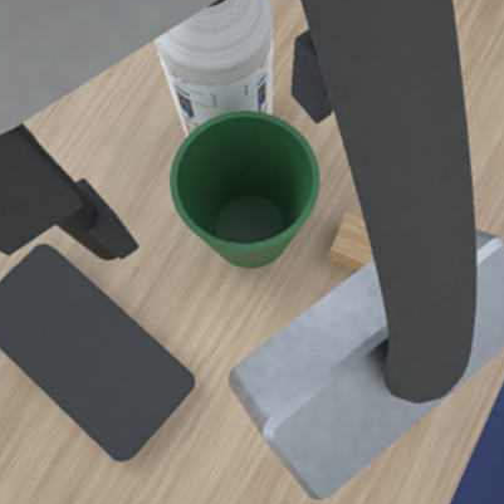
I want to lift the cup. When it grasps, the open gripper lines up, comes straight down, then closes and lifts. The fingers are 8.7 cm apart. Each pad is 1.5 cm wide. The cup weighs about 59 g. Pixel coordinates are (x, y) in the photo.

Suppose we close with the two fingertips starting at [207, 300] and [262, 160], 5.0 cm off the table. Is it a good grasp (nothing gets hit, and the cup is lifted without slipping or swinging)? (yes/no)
no
